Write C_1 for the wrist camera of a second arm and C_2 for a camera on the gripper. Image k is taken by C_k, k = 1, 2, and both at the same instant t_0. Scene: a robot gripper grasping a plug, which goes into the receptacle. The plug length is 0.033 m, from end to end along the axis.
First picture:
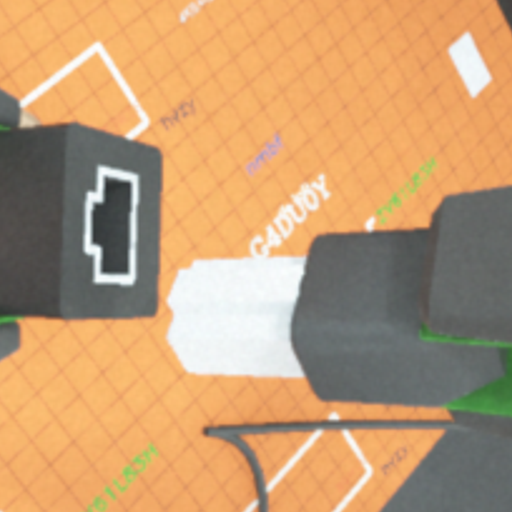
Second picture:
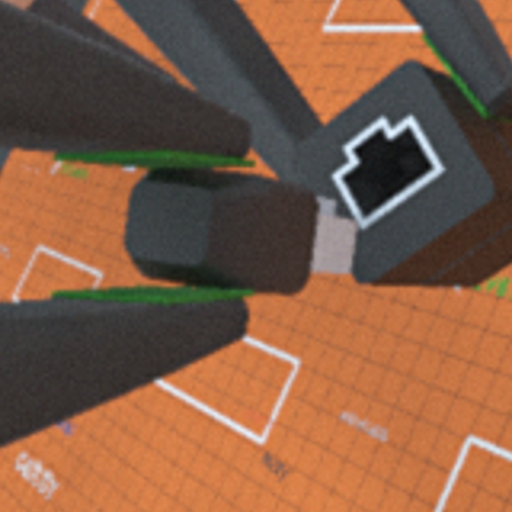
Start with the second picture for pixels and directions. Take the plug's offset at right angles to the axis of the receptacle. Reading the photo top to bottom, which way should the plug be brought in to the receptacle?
Toward the top

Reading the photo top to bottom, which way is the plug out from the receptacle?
Toward the bottom

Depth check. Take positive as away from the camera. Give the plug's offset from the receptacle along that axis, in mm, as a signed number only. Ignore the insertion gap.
+4.8

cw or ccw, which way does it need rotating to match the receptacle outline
ccw

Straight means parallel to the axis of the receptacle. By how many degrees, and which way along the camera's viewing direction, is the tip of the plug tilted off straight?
3.3° away from the camera

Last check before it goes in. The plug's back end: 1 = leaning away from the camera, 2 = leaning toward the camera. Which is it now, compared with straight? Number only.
2

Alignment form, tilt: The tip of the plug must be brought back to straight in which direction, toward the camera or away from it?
The tip must be brought back 3.3° toward the camera.
